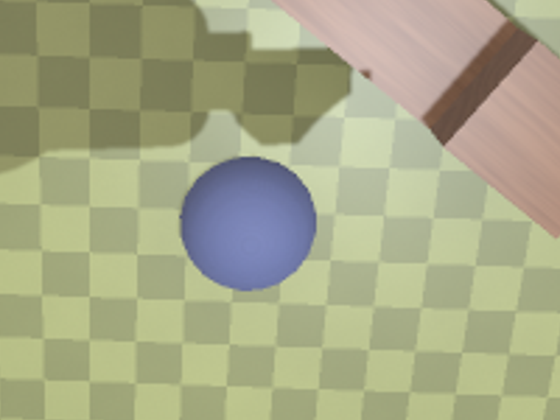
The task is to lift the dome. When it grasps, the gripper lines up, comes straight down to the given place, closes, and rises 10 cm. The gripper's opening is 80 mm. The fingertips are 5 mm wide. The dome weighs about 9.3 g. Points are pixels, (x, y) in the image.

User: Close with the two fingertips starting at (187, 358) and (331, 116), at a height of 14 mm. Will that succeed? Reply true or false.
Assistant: false
